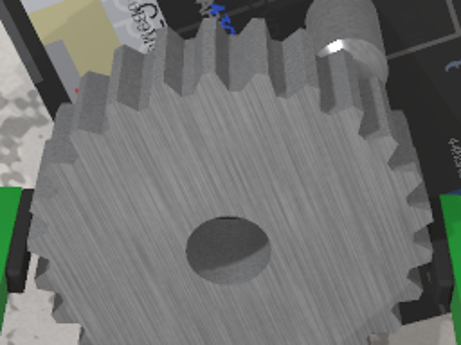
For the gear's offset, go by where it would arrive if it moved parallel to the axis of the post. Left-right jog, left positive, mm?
-17 mm
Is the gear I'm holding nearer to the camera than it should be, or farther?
It's farther than it should be.
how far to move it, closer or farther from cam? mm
closer, 14 mm
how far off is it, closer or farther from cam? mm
farther, 14 mm
